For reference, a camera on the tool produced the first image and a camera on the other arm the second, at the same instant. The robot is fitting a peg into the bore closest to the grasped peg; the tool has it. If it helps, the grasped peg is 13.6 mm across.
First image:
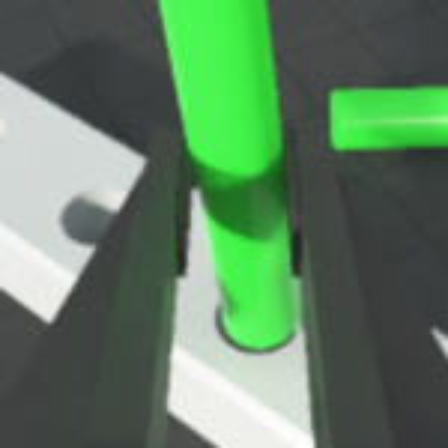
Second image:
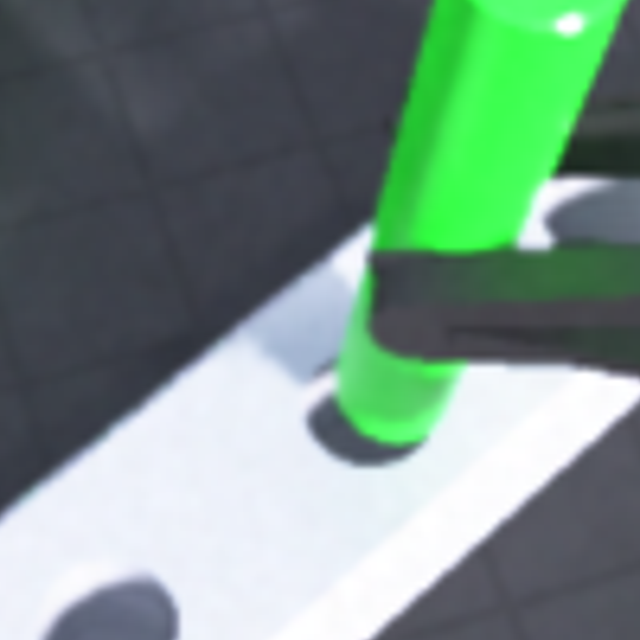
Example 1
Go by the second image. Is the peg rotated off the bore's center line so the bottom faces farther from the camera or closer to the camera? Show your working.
If it were straight, the peg would be seen about 29° from end-on
It's seen about 24° from end-on
Its top leans 29 - 24 = 5° closer to the camera, so its bottom points farther from the camera
Answer: farther
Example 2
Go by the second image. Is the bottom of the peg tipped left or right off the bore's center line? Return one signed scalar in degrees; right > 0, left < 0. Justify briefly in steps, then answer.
Bottom at (393, 386)
50 mm back along its center line: (466, 173)
If it were straight, that would be at (416, 119)
The difference has a component of 53.7 px right
At about 11.03 px/mm, that's 53.7 / 11.03 = 4.9 mm
Its top leans asin(4.9 / 50) = 6° that way, so its bottom points left
Answer: -6
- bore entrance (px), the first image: (257, 318)
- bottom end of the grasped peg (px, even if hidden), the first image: (262, 314)
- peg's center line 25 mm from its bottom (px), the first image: (249, 230)
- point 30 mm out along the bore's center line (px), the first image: (258, 203)
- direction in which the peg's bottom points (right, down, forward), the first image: [0.10, 0.73, 0.67]
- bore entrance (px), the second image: (369, 407)
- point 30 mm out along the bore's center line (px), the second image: (378, 266)
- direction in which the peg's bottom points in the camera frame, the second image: [-0.10, 0.36, 0.93]
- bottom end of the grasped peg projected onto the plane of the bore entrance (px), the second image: (391, 404)
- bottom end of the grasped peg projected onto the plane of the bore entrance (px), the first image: (261, 329)
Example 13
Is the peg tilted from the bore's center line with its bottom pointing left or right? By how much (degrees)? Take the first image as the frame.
5° right
